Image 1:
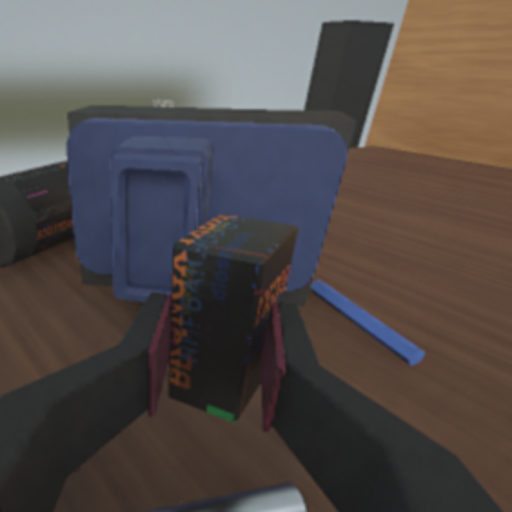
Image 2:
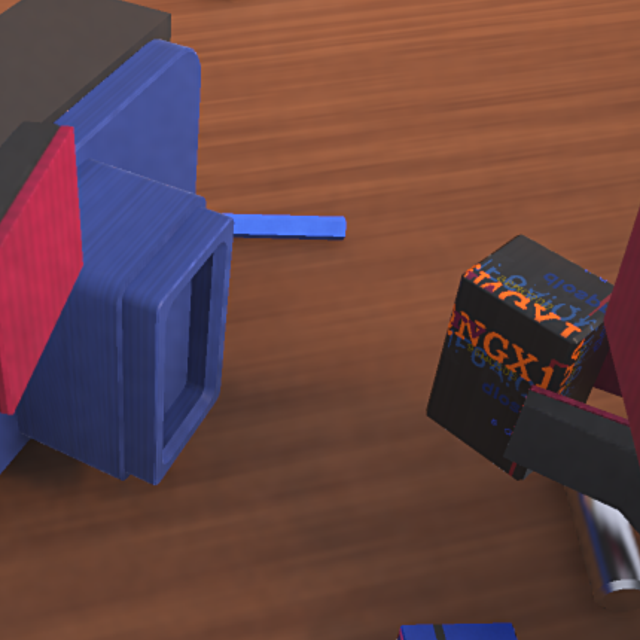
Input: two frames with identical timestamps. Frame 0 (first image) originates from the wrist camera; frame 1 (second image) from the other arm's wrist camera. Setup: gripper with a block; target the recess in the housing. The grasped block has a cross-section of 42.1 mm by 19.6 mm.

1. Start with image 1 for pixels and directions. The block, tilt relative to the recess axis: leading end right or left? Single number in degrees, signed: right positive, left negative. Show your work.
Leading end at (245, 299)
20 mm back along its center line: (215, 332)
If it were straight, that would be at (245, 339)
The difference has a component of 29.7 px left
At about 4.36 px/mm, that's 29.7 / 4.36 = 6.8 mm
Its back end leans asin(6.8 / 20) = 20° that way, so its leading end points right
Answer: 20
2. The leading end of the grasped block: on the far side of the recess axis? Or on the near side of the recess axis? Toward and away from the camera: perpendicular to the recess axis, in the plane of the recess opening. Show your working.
Image 1: leading end at (245, 299), recess at (152, 238)
Image 2: leading end at (469, 327), recess at (193, 357)
Let g be the gap along the axis, d the offset away from image 1's camera, and s the offset to the right in image 1
s ≈ 33.1 mm
In image 1 it looks 1.4 mm out along the axis: 0.38 g + 0.89 d - 0.25 s = 1.4
In image 2 it looks 51.5 mm out along the axis: 0.95 g + 0.19 d + 0.24 s = 51.5
Solving: g = 47.8 mm, d = -9.5 mm
Answer: near side
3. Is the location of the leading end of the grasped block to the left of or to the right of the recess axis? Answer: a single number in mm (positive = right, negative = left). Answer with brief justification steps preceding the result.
Leading end at (245, 299), recess at (152, 238)
Gap along the axis ≈ 47.7 mm
Pushed straight in, it lands at (246, 237)
Its miss has a component of 90.3 px right
Scale that way ≈ 2.73 px/mm
Offset = 90.3 / 2.73 = 33.1 mm
Answer: 33.1
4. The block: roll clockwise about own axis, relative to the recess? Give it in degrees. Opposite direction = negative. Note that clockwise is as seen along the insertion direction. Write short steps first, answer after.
Across its leading end, its midline runs from (214, 291) to (278, 307)
Matched to the recess, that would run from (214, 290) to (278, 307)
So it's rolled about 1° counterclockwise
Answer: -1
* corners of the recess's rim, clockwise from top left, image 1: (123, 174), (185, 177), (177, 294), (125, 289)
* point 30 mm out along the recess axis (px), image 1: (135, 271)
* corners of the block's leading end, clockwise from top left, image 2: (461, 274), (516, 235), (475, 372), (425, 410)
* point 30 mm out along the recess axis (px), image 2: (327, 411)
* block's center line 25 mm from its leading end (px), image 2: (573, 393)
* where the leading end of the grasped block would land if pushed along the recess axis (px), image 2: (263, 254)
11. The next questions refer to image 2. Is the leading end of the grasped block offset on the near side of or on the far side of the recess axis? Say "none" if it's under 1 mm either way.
far side
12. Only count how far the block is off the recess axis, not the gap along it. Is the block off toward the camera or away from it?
away
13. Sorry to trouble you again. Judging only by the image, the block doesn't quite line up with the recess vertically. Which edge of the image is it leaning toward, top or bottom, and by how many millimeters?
Top, 26.4 mm
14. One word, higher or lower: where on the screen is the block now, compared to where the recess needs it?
higher
